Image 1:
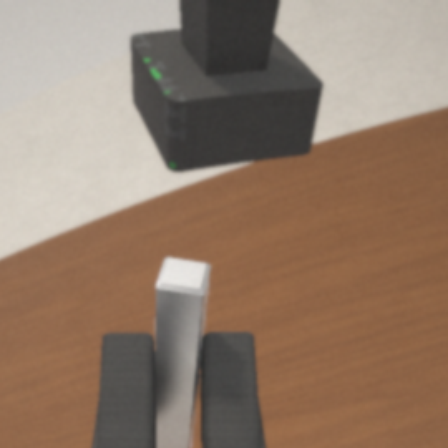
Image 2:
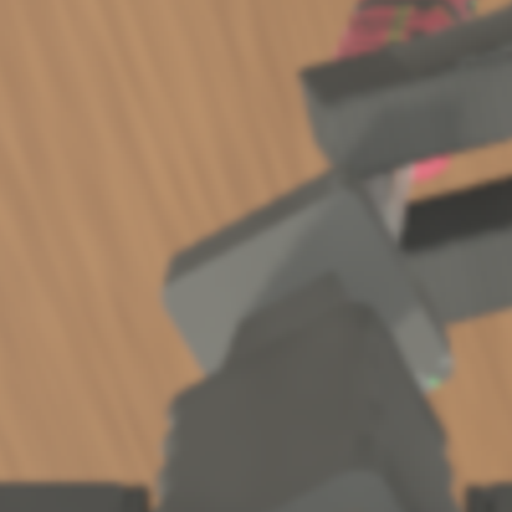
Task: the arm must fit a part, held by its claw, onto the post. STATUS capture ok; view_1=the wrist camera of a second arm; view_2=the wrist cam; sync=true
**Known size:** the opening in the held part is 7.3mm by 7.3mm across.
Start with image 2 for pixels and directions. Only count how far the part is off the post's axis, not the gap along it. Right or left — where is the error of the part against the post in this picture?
Left
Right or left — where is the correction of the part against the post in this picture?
Right
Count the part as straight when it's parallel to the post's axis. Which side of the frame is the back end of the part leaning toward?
Right
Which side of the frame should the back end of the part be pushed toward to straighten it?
Left
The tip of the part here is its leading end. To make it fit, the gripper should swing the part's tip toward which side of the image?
Right
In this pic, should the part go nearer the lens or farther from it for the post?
Farther
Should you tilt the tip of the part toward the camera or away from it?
toward
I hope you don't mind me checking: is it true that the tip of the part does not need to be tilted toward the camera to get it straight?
No
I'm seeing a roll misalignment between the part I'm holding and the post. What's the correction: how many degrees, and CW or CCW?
28° CW
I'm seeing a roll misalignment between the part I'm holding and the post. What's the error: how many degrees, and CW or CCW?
28° CCW
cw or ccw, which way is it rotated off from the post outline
ccw
